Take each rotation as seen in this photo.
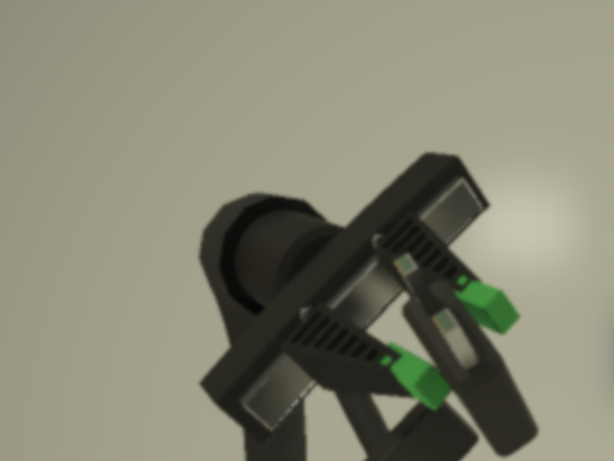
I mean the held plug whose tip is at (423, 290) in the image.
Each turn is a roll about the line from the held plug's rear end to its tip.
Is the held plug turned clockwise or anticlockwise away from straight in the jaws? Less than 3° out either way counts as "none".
Clockwise
